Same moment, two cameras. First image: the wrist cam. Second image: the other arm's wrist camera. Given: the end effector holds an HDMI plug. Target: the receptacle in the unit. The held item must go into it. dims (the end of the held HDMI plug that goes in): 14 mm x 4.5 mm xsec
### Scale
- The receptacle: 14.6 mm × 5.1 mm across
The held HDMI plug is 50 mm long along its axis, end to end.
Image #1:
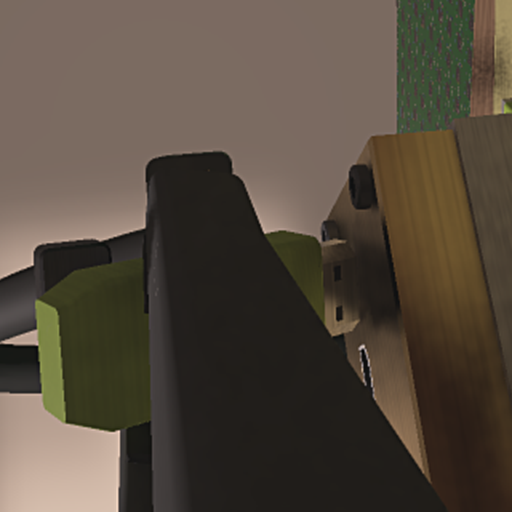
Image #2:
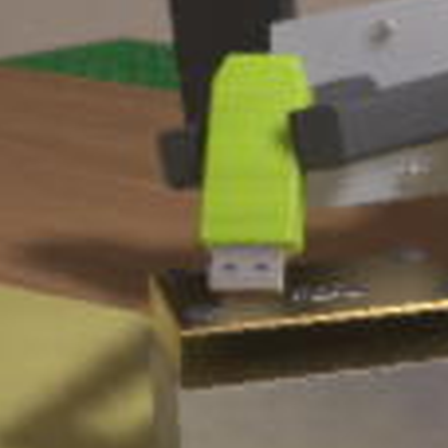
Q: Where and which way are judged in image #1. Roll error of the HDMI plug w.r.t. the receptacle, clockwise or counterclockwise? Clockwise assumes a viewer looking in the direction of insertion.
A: clockwise
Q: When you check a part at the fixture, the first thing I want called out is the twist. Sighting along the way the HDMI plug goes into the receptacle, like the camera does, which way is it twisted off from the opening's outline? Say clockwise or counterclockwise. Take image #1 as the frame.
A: clockwise
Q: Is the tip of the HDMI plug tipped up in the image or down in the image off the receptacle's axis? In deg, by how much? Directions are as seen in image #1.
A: 9° up
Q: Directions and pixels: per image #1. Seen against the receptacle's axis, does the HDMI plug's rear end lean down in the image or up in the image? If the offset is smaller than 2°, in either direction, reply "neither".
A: down
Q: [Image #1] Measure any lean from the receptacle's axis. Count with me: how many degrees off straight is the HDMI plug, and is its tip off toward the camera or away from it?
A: 31 degrees, away from the camera.
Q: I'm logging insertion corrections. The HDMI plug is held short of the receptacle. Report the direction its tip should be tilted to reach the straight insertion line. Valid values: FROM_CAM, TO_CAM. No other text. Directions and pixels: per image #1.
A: TO_CAM
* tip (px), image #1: (348, 285)
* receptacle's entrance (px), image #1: (370, 397)
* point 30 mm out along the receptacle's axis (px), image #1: (172, 412)
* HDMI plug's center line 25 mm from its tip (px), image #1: (216, 318)
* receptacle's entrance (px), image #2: (331, 292)
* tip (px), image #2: (246, 291)
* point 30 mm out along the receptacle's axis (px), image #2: (326, 145)
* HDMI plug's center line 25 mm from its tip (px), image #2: (256, 173)
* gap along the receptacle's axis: 1.3 mm
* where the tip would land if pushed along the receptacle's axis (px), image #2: (247, 297)
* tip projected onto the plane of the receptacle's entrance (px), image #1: (357, 284)
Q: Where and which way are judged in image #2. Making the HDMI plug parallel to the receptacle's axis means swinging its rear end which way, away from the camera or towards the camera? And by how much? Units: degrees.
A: 31° towards
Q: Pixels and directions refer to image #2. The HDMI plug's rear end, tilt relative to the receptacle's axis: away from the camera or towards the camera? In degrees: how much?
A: 31° away
